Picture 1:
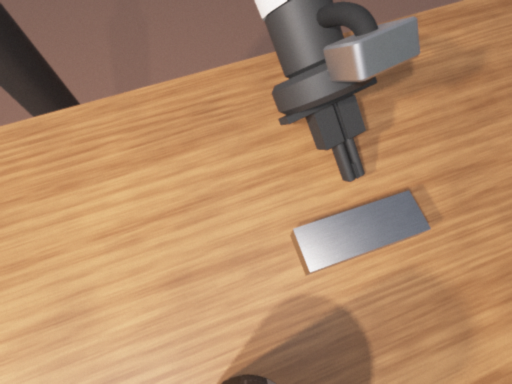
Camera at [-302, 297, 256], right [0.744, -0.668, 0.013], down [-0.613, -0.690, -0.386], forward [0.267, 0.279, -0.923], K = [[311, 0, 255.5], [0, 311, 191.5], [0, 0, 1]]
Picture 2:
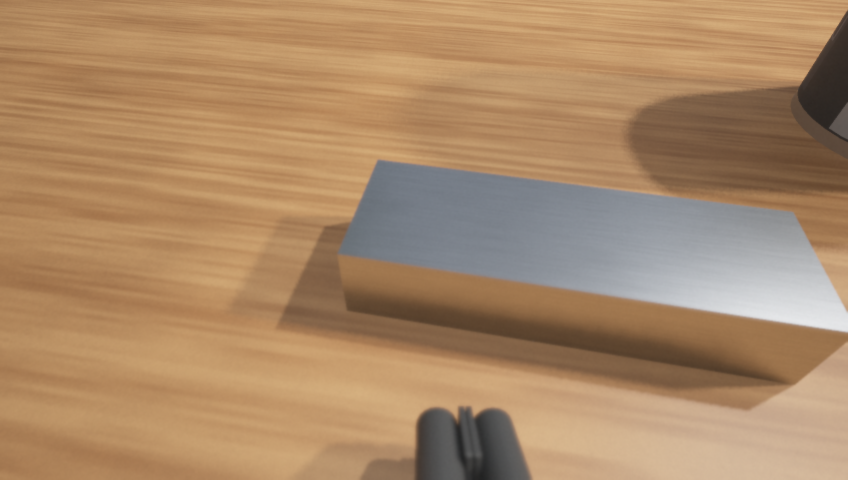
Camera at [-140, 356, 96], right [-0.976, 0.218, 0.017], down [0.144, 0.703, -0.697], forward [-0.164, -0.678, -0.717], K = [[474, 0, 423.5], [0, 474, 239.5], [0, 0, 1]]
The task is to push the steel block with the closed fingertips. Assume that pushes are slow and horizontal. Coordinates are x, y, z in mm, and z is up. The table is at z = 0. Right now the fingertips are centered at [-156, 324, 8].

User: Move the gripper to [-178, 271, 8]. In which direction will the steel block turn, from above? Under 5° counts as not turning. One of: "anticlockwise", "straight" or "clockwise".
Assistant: clockwise
